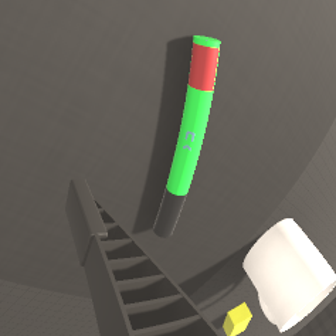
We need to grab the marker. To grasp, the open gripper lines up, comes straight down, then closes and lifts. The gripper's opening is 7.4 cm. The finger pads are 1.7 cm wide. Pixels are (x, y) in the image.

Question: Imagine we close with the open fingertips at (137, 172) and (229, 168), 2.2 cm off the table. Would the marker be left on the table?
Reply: Yes
